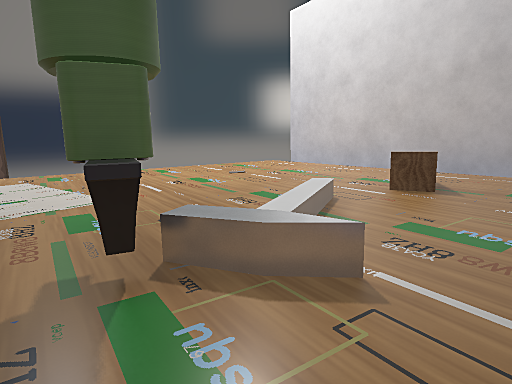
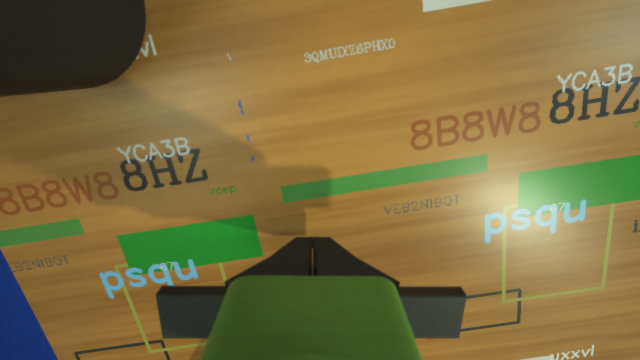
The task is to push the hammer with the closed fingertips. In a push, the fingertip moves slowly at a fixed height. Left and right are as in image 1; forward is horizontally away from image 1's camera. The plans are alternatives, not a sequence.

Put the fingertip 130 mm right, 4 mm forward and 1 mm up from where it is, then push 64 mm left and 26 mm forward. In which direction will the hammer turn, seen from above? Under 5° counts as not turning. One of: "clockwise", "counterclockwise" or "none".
none

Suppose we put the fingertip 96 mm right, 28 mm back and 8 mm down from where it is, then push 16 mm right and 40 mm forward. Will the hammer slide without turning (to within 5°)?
No

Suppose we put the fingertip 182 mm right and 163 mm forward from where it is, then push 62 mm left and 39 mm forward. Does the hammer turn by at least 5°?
Yes

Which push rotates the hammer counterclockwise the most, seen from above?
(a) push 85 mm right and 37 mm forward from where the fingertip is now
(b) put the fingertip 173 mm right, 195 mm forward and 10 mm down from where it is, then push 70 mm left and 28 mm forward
(b)

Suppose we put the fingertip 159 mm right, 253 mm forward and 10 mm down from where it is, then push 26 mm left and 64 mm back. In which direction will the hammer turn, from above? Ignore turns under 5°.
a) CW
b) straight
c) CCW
b

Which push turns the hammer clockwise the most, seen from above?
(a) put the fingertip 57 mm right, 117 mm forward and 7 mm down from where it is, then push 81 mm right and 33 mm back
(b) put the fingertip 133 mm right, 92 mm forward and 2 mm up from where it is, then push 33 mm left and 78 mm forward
(a)
